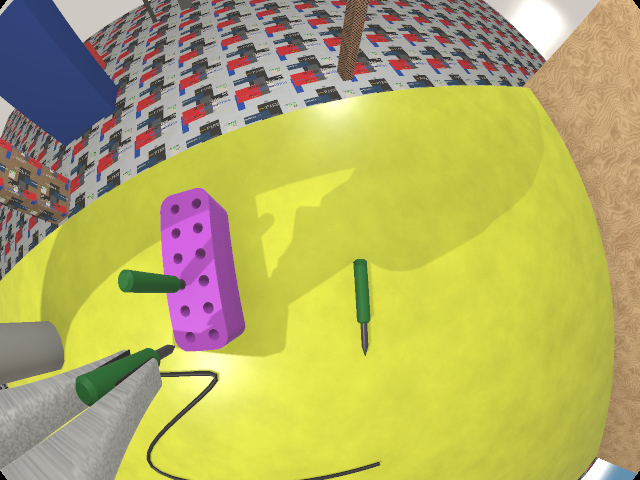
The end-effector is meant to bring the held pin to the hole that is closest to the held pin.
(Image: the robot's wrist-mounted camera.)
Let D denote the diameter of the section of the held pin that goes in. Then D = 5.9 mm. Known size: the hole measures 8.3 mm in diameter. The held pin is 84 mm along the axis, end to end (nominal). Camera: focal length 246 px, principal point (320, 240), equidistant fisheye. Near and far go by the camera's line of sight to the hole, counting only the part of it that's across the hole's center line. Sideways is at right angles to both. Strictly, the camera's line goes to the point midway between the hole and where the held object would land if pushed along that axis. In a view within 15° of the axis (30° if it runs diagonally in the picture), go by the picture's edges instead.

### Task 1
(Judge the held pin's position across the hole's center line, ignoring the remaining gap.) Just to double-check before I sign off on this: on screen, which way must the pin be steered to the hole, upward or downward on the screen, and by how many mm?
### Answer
Upward, 2 mm

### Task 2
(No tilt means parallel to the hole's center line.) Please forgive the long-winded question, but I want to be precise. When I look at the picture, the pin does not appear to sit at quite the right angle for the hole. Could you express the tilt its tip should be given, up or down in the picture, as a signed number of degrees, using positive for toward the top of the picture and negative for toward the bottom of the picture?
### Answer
-3°

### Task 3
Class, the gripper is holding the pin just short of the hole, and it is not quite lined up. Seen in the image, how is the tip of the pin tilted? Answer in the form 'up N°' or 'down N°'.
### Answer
up 3°

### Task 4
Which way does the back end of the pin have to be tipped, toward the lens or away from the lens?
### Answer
Away from the lens
